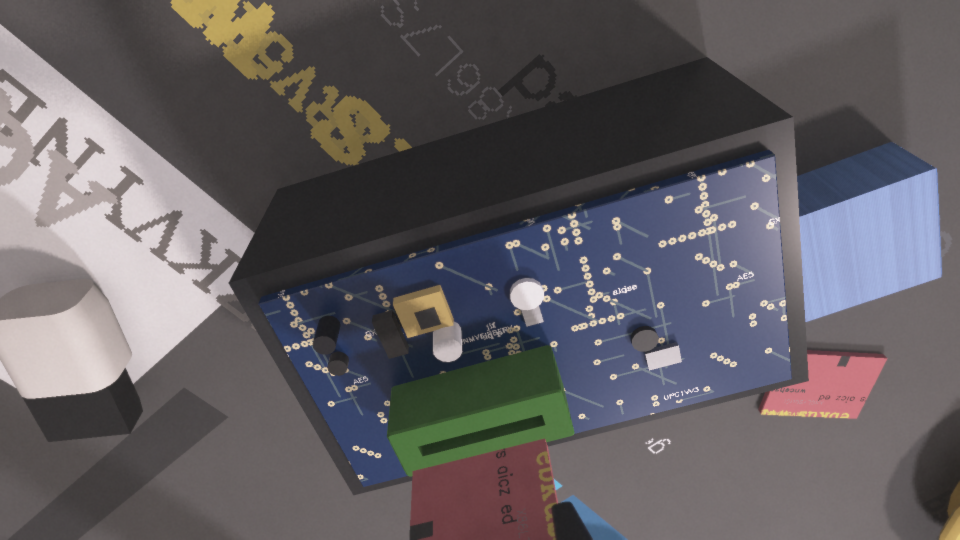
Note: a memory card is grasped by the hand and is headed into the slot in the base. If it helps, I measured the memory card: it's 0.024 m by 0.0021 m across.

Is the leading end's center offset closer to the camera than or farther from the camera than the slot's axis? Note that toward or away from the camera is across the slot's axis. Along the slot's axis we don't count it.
closer

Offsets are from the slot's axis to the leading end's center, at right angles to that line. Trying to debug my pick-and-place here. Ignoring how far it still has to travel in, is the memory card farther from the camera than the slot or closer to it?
Closer
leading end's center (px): (479, 458)
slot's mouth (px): (481, 435)
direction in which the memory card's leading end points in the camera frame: [-0.05, -0.51, 0.86]
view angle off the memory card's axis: 46 degrees
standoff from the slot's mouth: 0.98 cm
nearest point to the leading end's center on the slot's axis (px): (484, 475)
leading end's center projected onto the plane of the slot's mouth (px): (477, 419)
